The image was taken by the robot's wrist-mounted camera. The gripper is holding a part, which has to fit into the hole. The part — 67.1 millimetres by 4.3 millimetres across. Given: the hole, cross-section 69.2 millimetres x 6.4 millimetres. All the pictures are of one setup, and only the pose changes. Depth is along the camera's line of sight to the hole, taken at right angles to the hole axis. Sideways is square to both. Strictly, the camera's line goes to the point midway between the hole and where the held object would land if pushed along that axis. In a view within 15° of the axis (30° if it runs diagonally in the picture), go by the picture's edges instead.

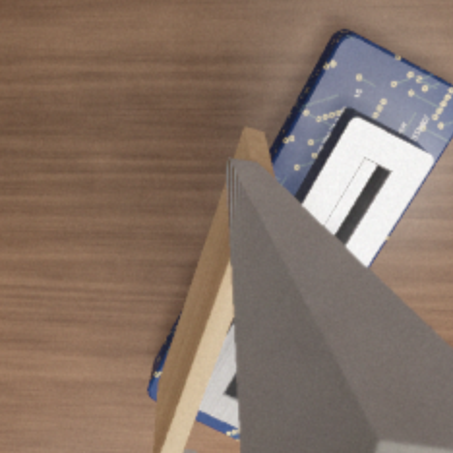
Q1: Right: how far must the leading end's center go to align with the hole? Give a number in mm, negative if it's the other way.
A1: 22.1
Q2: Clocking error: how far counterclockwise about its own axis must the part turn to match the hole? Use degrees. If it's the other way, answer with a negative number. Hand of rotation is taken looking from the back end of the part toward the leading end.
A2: -9.8
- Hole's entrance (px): (301, 290)
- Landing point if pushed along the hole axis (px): (208, 249)
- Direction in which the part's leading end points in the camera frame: [0.05, -0.48, 0.88]
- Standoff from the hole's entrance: 13.5 mm

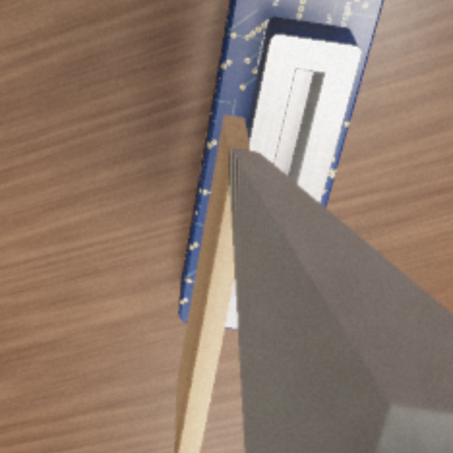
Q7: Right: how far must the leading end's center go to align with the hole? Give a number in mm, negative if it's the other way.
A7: 17.9
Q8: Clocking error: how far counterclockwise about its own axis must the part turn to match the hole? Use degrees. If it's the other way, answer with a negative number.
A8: 0.0
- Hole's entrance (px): (278, 201)
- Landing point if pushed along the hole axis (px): (208, 194)
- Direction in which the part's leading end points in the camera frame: [0.05, -0.48, 0.88]
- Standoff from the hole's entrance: 33.1 mm

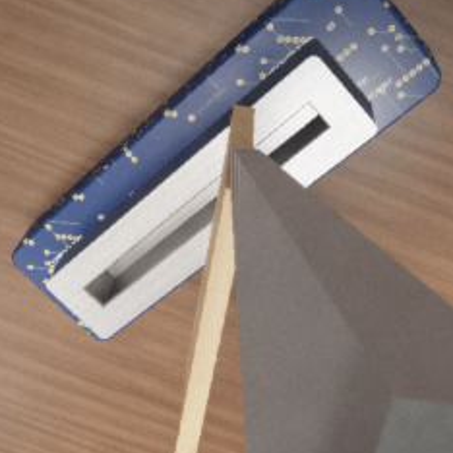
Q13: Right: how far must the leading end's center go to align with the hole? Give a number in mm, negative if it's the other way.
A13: -6.4
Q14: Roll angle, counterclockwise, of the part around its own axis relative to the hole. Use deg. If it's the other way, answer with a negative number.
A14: 38.3
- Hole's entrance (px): (196, 214)
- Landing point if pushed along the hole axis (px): (219, 238)
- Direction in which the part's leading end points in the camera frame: [0.12, -0.58, 0.80]
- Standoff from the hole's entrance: 4.3 mm

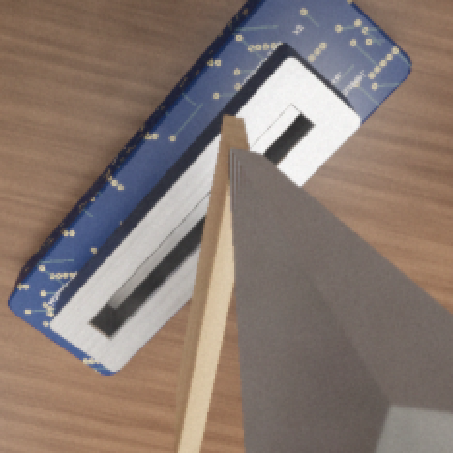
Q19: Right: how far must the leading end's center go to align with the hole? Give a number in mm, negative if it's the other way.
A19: -3.2
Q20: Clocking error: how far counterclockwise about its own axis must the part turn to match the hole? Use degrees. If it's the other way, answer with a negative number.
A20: -32.0
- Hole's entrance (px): (193, 231)
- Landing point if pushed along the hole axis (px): (207, 257)
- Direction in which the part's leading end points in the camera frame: [0.05, -0.48, 0.88]
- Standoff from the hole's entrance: 2.1 mm

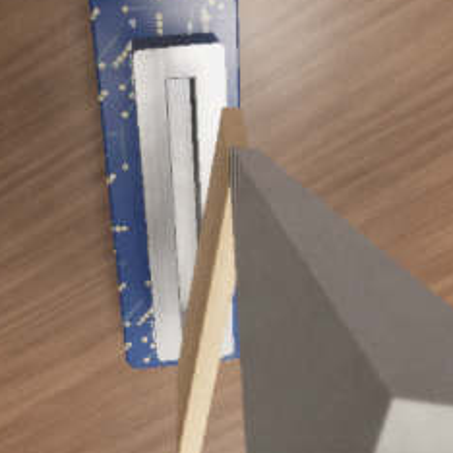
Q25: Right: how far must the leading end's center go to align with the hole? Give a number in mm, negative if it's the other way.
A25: -2.3
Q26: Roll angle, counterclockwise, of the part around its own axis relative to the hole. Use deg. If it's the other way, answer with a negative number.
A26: -10.7
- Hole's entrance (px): (187, 217)
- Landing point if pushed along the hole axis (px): (195, 208)
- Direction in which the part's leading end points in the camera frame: [0.03, -0.56, 0.83]
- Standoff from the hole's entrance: 24.9 mm

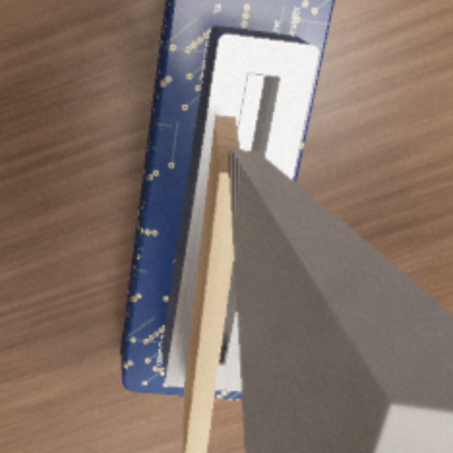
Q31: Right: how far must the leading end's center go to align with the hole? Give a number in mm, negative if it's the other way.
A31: 8.2
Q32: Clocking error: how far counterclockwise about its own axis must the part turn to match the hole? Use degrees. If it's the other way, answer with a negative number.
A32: -3.1
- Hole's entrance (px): (235, 231)
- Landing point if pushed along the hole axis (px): (206, 256)
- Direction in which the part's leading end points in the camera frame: [0.05, -0.48, 0.88]
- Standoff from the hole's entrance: 3.1 mm

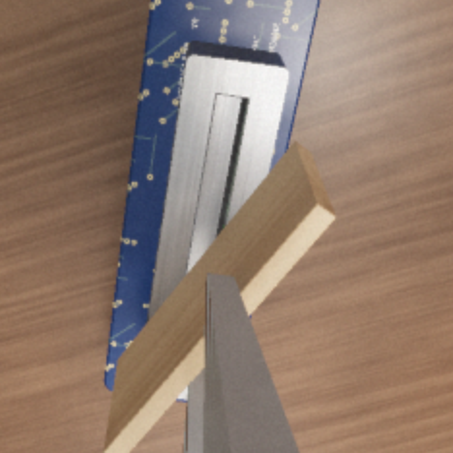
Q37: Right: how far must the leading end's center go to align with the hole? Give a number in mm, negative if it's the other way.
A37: -0.3
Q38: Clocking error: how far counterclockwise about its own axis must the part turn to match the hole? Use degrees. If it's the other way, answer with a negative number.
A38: 27.2
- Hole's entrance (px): (205, 248)
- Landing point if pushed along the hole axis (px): (207, 259)
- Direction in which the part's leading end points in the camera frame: [0.04, -0.48, 0.88]
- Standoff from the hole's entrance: 1.7 mm

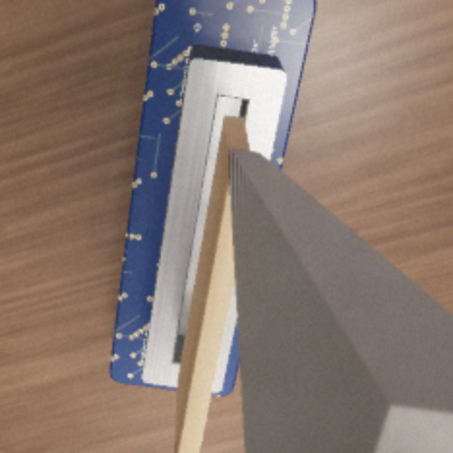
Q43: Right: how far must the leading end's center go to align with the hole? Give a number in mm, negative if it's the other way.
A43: 0.0
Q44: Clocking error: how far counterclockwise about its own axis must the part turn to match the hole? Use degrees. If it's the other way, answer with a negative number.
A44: 0.0
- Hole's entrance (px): (207, 242)
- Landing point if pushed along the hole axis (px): (207, 242)
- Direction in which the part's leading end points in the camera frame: [0.05, -0.48, 0.88]
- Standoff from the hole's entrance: 10.0 mm
